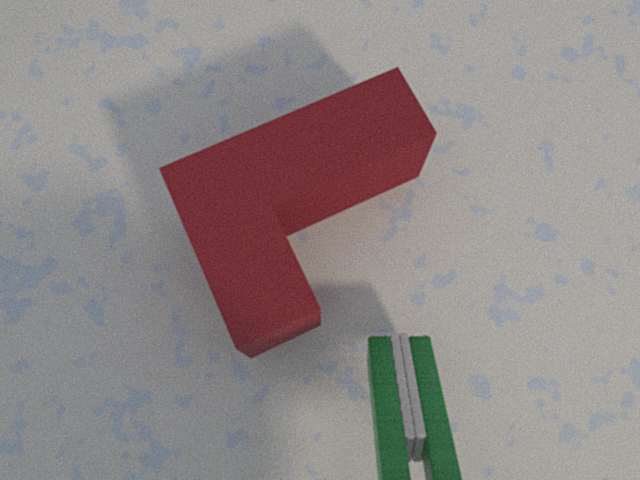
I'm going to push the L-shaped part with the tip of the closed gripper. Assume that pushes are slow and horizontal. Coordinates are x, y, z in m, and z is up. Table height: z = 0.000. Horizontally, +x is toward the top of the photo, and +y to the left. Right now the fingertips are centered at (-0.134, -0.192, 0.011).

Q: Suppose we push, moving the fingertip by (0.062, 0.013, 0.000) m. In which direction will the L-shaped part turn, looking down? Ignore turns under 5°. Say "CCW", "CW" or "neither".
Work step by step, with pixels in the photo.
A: The push goes from (397, 345) to (348, 141).
In the photo, it goes mostly up.
The center of mass is at (289, 204). Projected to the push's height, it's at (290, 210).
The push's line passes right of the center of mass.
Pushing up, right of the center of mass, turns it counterclockwise.
Answer: CCW
